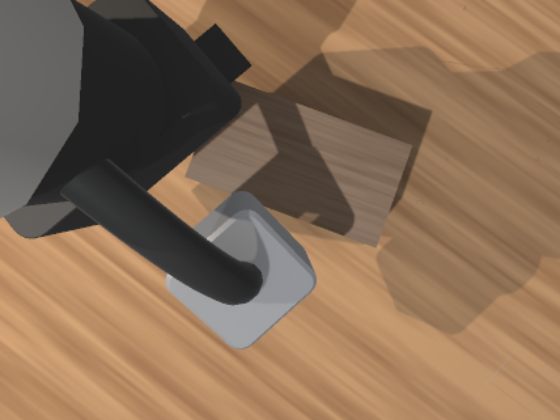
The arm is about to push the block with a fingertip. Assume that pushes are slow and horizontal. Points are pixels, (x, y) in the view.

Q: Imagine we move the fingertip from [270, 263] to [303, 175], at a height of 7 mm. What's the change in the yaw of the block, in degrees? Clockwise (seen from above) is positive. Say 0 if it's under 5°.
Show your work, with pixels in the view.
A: In the view, it goes mostly up.
The center of mass is at [304, 161].
The push's line passes through the center of mass.
Pushing up, through the center of mass, slides it with almost no turn.
Answer: 0
